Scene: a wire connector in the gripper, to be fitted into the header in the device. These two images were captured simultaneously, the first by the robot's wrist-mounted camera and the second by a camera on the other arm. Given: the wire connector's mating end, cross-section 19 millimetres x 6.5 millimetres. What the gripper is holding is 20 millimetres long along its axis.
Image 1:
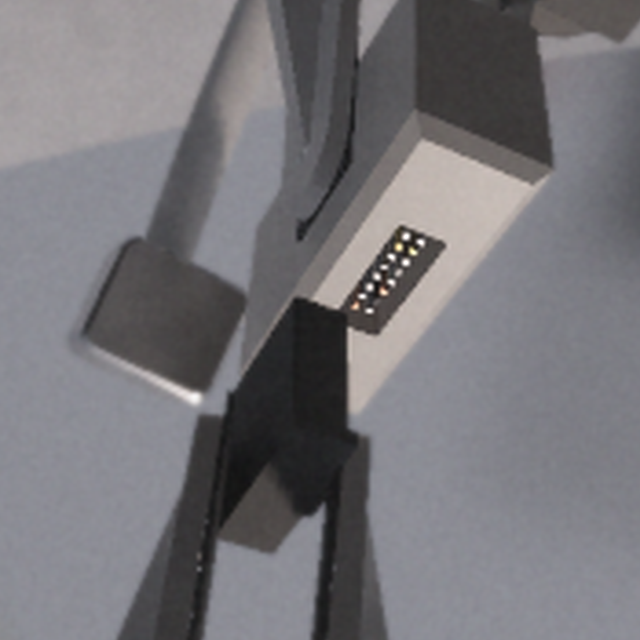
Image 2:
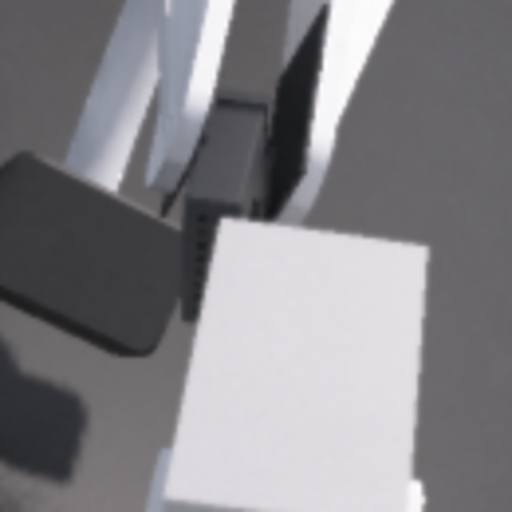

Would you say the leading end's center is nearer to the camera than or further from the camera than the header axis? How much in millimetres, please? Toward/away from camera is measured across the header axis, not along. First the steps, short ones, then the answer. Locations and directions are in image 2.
Image 2: leading end at [209, 267], header at [299, 403]
Image 1: leading end at [285, 357], header at [387, 283]
Let g be the gap along the axis, d the offset away from image 2's camera, and s the offset to the right in image 2
s ≈ -12.2 mm
In image 2 it looks 13.7 mm out along the axis: 0.79 g - 0.62 d - 0.03 s = 13.7
In image 1 it looks -11.4 mm across the axis (right is positive): 0.39 d + 0.92 s = -11.4
Solving: g = 16.5 mm, d = -0.5 mm
Final answer: Nearer, 0.5 mm
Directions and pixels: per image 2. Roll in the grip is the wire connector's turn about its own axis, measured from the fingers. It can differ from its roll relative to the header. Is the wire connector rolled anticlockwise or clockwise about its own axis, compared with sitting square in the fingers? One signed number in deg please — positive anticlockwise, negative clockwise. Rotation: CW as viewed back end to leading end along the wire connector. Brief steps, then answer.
Across its leading end, its midline runs from [180, 263] to [237, 270]
Square in the fingers, that would run from [182, 256] to [235, 277]
So it's rolled about 20° clockwise
Final answer: -20
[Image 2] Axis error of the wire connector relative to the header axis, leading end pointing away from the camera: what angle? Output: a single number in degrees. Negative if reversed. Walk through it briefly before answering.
Leading end at [209, 267]
10 mm back along its center line: [224, 210]
If it were straight, that would be at [222, 205]
The difference has a component of 4.3 px further from the camera
At about 6.1 px/mm, that's 4.3 / 6.1 = 0.7 mm
Its back end leans asin(0.7 / 10) = 4° that way, so its leading end points nearer to the camera
Final answer: -4
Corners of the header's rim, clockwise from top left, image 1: [399, 224], [449, 243], [376, 337], [330, 321]
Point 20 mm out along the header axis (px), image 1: [384, 406]
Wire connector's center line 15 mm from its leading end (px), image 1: [283, 458]
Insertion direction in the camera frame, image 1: [0.02, -0.81, 0.58]
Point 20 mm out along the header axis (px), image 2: [319, 266]
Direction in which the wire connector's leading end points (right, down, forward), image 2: [-0.11, 0.78, -0.62]
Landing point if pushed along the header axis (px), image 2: [185, 381]
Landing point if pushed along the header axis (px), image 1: [294, 256]
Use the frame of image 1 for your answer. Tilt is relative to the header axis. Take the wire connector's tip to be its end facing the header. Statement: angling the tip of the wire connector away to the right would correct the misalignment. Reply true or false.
true
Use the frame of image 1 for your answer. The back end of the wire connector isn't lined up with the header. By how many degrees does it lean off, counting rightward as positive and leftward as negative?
+3°
